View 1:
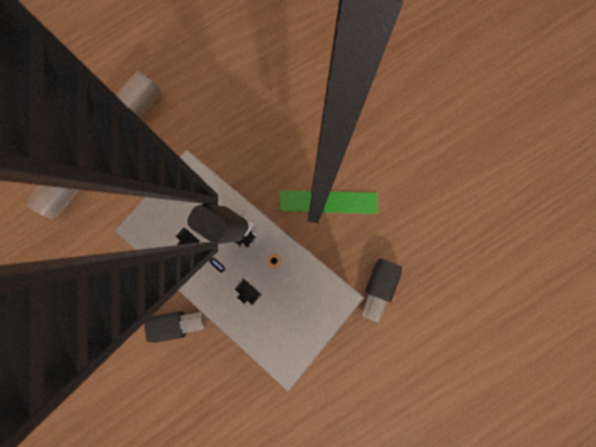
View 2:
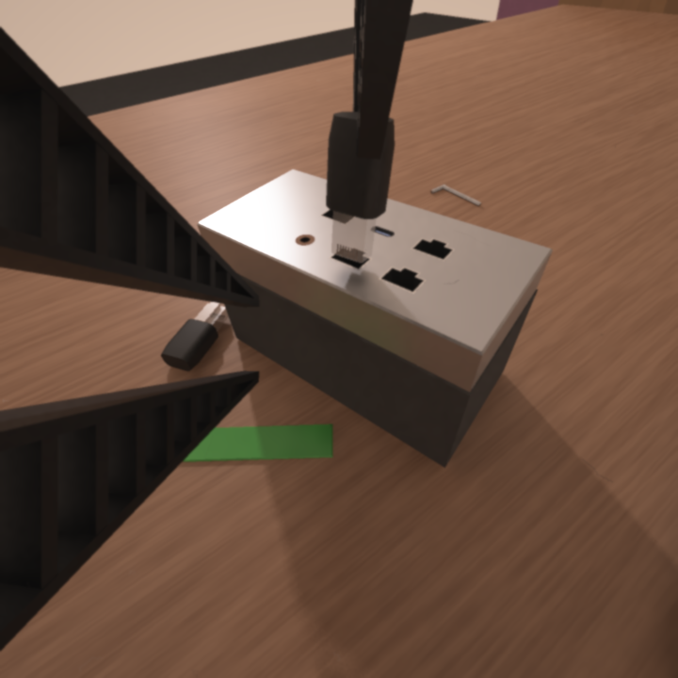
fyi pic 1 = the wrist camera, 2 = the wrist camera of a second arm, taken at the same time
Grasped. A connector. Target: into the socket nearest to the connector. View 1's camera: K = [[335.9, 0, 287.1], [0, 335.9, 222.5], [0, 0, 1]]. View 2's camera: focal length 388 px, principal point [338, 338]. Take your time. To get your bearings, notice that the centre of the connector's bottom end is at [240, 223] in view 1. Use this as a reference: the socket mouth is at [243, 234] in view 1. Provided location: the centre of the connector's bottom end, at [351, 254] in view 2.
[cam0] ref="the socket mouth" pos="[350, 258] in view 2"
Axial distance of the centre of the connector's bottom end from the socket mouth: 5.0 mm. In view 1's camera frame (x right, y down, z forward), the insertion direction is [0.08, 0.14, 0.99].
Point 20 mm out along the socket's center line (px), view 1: [233, 229]
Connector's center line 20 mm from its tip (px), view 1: [225, 223]
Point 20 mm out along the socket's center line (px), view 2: [348, 204]
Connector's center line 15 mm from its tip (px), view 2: [355, 209]
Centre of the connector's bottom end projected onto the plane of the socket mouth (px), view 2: [351, 267]
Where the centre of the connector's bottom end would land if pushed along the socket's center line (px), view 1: [243, 224]
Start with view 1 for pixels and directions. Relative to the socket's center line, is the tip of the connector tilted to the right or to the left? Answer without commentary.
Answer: Right
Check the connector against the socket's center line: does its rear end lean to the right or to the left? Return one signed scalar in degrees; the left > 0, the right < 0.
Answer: 7
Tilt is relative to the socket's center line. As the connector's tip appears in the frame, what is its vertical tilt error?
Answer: Tip tilted up
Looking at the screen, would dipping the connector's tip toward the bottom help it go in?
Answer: Yes
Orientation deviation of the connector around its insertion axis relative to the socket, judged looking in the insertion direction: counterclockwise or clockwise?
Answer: counterclockwise
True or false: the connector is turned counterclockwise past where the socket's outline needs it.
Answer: True
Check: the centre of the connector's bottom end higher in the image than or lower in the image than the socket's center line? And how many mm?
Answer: 4.9 mm higher
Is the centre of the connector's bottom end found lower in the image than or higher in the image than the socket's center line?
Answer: Higher
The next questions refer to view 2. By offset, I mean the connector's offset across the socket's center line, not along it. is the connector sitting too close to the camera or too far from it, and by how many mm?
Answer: too close to the camera, 4.9 mm
